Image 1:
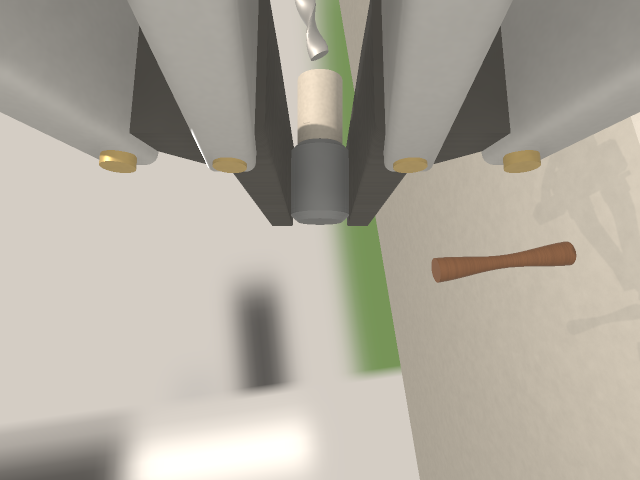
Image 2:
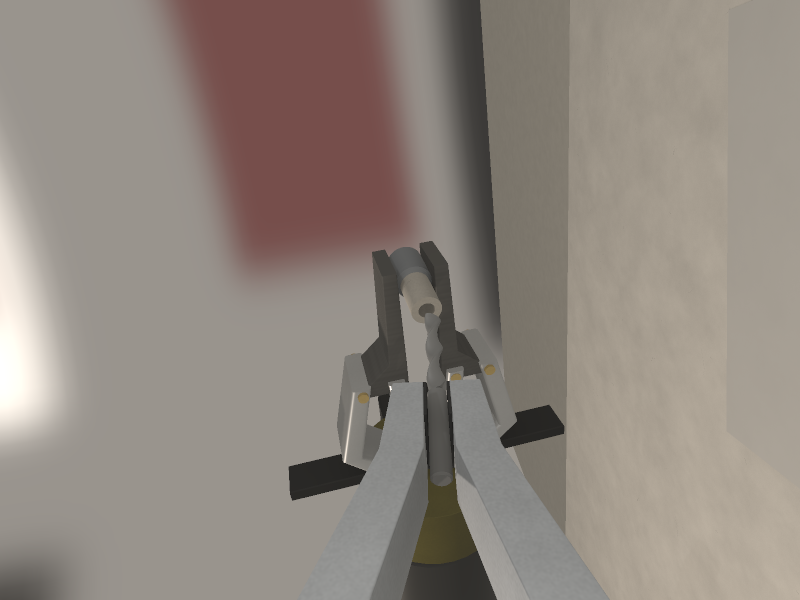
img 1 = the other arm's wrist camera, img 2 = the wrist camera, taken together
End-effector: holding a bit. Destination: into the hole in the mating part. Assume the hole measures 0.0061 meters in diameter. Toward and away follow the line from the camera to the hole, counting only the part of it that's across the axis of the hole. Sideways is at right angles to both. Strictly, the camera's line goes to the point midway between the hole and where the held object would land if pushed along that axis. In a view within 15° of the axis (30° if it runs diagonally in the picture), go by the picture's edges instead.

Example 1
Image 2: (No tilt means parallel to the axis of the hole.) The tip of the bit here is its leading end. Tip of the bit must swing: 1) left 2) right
1
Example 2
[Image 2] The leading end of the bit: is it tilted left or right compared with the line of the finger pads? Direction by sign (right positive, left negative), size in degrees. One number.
0
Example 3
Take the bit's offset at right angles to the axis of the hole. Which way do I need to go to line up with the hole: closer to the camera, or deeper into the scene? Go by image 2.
Deeper into the scene.
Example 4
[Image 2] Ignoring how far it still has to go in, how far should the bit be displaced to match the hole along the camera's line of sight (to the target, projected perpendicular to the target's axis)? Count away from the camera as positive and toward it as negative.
+3.2 mm
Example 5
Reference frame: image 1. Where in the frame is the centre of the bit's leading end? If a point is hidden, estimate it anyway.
(319,55)
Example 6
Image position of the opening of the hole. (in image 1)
(320,80)
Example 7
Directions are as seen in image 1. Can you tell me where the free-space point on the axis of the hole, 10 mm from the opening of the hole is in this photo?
(320,43)
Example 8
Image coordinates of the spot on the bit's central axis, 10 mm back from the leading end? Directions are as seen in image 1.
(310,21)
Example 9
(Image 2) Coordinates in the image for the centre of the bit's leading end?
(432,316)
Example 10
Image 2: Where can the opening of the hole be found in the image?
(426,310)
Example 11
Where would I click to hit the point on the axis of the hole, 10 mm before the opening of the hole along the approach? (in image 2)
(434,327)
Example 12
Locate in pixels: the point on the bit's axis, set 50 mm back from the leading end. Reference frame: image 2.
(439,432)
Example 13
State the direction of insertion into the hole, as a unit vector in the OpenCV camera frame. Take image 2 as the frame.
[-0.22, -0.55, 0.80]
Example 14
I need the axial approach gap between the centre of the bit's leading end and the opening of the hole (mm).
8.5 mm
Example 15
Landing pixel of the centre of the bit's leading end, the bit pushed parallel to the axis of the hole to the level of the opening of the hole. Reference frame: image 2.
(425,302)
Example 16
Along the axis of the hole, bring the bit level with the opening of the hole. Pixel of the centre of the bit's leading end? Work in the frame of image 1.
(319,86)
